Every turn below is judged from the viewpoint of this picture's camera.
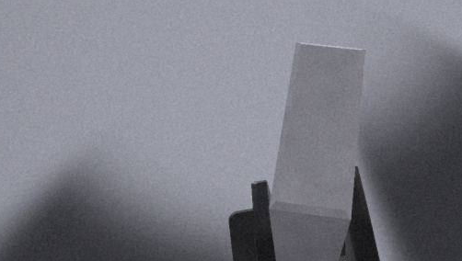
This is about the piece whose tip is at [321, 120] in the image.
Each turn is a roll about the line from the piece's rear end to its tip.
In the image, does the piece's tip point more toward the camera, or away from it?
Toward
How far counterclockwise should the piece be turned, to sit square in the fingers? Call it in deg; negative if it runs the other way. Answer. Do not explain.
15
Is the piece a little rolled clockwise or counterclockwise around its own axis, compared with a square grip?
Clockwise
